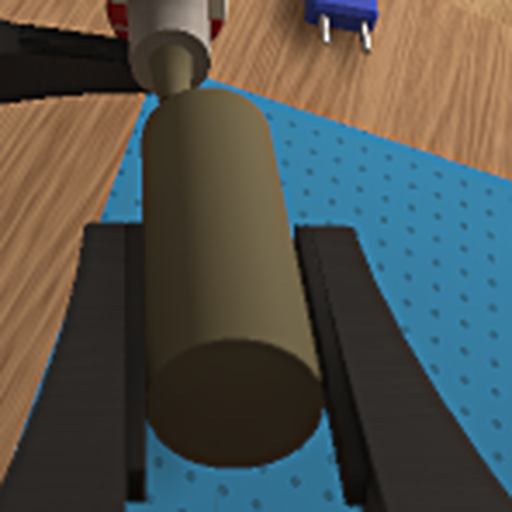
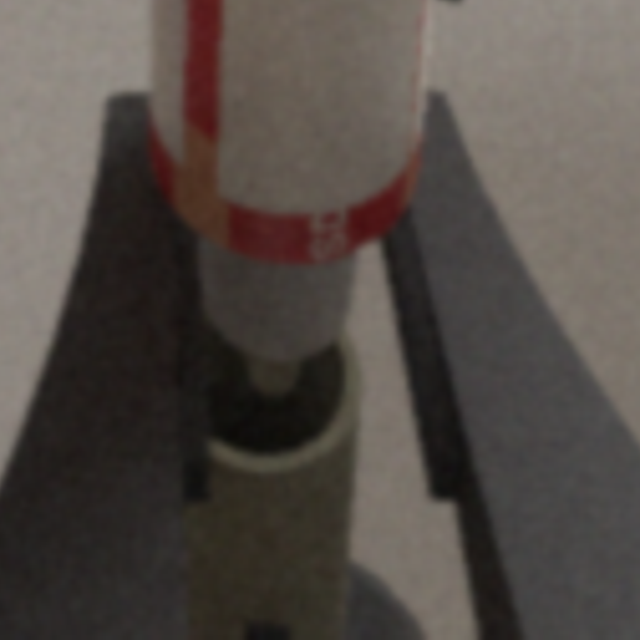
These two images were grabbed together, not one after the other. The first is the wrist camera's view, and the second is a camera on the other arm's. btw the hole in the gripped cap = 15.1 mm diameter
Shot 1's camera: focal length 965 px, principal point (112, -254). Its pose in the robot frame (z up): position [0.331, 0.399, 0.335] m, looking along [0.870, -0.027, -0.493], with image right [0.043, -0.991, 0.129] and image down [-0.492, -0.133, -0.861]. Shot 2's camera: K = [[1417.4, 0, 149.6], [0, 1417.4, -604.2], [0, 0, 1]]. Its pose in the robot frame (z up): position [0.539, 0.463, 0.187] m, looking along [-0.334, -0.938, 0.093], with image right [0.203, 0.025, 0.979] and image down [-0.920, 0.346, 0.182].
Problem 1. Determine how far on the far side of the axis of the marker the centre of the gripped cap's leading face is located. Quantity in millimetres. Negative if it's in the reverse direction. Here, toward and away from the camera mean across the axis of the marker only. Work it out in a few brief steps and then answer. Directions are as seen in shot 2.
Shot 2: leading end at (259, 367), marker at (272, 370)
Shot 1: leading end at (205, 139), marker at (173, 105)
Let g be the gap along the axis, d the offset away from shot 2's camera, and s the offset to the right in shot 2
s ≈ -1.1 mm
In shot 2 it looks -0.1 mm out along the axis: 0.58 g - 0.81 d - 0.01 s = -0.1
In shot 1 it looks 4.1 mm across the axis (right is positive): 1.0 d + 0.07 s = 4.1
Solving: g = 5.6 mm, d = 4.2 mm
So: 4.2
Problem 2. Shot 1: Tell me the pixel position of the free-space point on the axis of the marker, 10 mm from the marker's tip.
(176, 155)
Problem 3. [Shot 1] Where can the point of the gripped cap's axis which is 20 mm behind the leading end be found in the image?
(218, 256)
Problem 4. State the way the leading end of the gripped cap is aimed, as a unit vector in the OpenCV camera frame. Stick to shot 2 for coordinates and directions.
[0.00, -0.94, -0.35]
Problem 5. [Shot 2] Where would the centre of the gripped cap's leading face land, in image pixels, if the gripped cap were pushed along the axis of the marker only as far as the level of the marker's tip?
(261, 320)
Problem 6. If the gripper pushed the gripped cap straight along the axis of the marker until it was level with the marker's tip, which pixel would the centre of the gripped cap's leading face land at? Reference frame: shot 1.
(202, 112)
